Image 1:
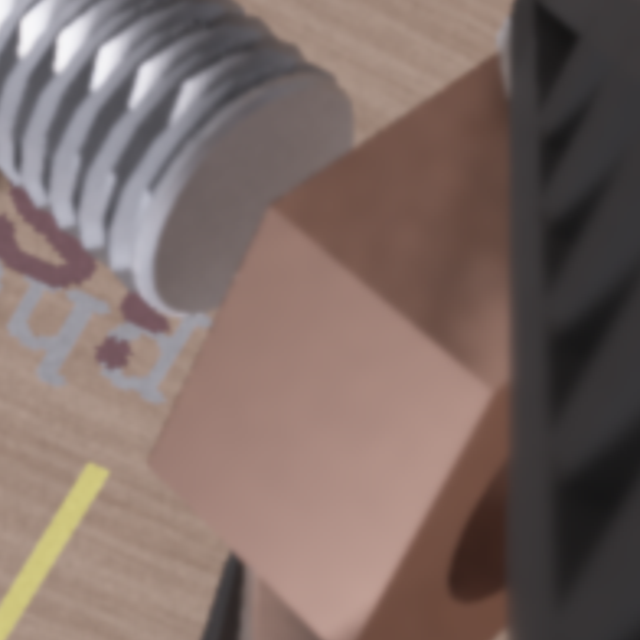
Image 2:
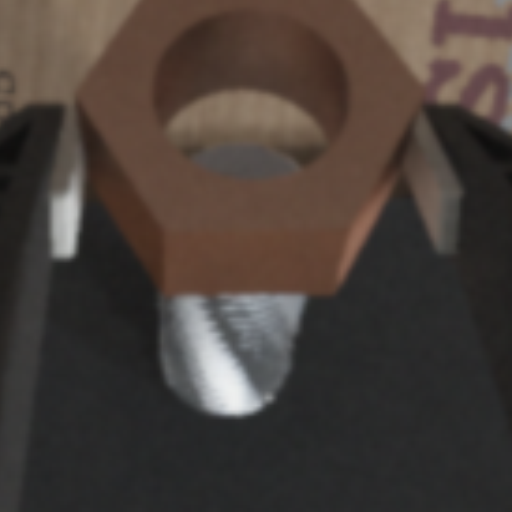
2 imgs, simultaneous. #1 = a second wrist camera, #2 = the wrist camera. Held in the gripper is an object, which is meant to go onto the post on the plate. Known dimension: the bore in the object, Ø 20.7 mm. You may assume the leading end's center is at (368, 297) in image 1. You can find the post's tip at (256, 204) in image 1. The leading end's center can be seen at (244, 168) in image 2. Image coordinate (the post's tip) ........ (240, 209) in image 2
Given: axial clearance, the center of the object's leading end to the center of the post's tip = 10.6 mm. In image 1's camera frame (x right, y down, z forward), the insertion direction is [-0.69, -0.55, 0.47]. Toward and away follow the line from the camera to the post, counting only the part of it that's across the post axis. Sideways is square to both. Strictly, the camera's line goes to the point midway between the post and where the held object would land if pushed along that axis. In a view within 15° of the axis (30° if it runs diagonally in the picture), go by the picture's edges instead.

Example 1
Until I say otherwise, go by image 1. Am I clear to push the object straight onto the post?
Yes. It's lined up and straight, so push it straight on.
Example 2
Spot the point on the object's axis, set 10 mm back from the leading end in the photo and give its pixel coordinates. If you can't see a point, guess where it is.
(483, 394)
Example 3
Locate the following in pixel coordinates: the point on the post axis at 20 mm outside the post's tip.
(476, 388)
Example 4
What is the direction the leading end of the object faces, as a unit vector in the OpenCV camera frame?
[-0.69, -0.55, 0.47]
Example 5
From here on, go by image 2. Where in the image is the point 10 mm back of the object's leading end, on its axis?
(248, 124)
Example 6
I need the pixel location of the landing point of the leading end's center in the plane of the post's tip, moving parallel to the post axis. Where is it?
(240, 209)
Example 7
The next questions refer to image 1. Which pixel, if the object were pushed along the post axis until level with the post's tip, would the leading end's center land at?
(256, 204)
